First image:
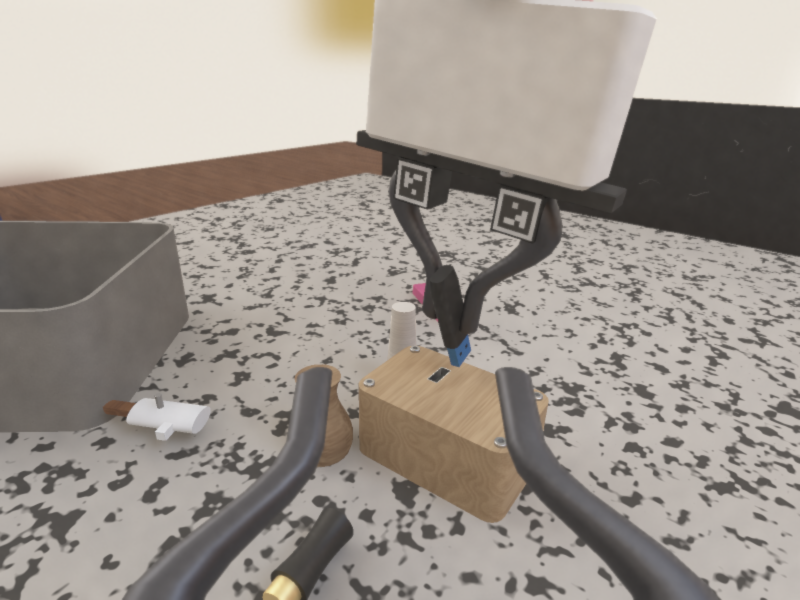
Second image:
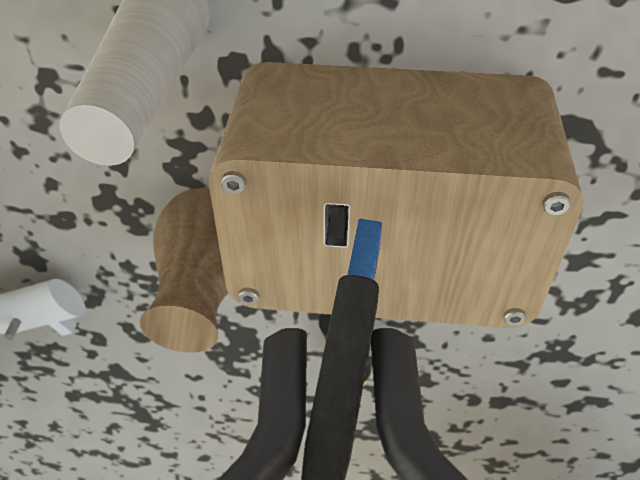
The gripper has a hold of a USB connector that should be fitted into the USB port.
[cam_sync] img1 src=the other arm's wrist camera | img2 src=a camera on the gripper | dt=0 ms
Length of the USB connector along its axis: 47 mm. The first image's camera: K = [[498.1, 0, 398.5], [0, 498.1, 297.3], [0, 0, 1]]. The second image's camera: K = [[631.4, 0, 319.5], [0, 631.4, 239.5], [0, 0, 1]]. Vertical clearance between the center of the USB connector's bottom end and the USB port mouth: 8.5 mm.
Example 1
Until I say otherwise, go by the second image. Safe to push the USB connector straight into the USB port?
No. Tilt the USB connector's tail end 5.8° to the right and 17.5° toward the viewer, pivoting on its leading end. Move the USB connector 7 mm to the left and 7 mm away from the viewer. Then slide it straight in.
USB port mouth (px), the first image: [439, 374]
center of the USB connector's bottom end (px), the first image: [461, 357]
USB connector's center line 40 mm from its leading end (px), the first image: [445, 288]
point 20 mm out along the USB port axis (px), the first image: [441, 337]
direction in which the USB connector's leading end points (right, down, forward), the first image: [0.24, 0.79, 0.57]
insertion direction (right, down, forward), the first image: [-0.02, 0.90, 0.43]
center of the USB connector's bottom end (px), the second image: [369, 234]
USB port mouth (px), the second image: [336, 225]
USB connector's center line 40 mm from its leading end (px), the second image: [329, 443]
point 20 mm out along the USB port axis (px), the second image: [328, 299]
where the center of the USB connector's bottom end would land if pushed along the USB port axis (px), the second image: [371, 204]
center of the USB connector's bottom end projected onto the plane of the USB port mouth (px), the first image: [459, 373]

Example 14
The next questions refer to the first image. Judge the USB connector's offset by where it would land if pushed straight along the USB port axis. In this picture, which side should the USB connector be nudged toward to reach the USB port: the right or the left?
It should be nudged toward the left.

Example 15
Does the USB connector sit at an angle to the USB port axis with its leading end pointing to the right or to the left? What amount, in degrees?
right, 13.6°

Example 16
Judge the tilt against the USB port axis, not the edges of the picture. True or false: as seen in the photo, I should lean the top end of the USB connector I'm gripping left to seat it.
False

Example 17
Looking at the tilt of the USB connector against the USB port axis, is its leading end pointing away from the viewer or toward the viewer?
away

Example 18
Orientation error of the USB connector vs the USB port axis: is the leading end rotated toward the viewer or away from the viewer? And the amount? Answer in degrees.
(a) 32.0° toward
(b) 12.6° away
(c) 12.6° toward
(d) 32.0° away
b
